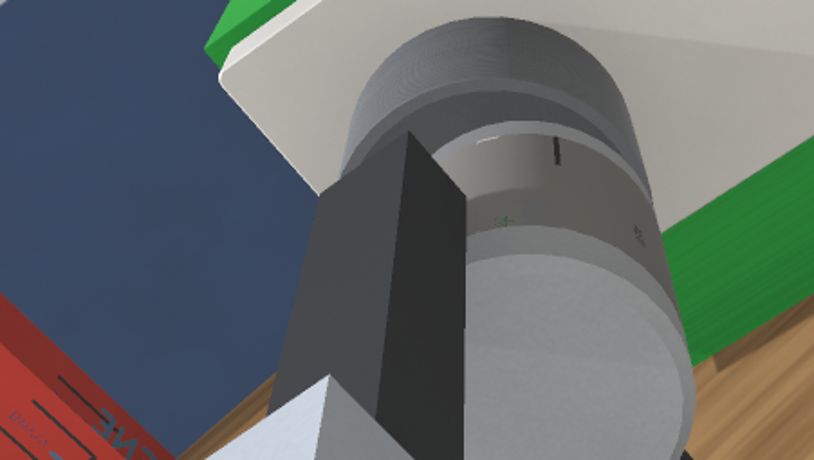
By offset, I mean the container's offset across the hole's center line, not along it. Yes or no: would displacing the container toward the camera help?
No
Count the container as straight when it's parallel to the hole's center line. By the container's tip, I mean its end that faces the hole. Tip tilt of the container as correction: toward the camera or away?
As correction, the tip should be tilted 2° toward the camera.
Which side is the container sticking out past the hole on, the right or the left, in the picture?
right
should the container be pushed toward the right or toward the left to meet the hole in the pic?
toward the left
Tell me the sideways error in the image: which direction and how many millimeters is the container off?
Right, 5.3 mm
